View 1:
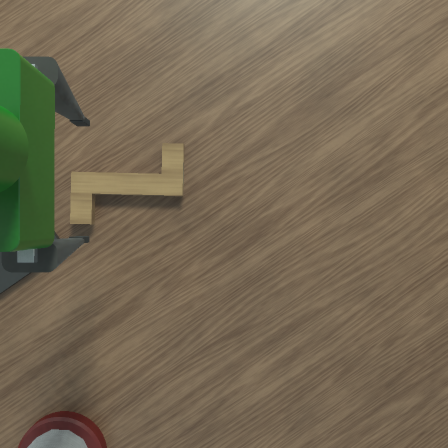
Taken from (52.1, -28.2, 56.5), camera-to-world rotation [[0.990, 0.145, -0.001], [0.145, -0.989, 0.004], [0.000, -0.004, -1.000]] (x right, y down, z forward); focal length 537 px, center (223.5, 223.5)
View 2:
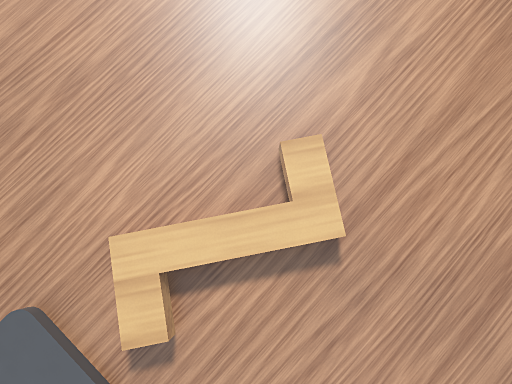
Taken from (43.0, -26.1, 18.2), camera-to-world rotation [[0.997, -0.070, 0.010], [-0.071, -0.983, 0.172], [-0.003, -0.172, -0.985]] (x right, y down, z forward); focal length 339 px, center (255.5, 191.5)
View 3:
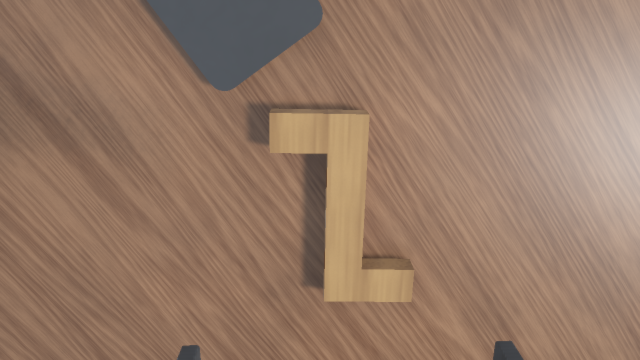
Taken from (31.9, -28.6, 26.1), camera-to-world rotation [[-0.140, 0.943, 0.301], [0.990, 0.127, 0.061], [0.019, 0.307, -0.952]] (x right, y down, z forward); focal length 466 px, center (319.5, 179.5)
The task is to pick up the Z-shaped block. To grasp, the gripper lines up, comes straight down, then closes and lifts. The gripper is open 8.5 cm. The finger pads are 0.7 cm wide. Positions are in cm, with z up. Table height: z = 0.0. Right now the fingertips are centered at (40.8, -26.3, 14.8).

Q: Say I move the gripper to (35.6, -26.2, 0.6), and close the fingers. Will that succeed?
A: No.

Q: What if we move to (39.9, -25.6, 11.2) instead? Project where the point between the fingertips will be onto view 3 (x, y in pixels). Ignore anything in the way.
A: (363, 271)
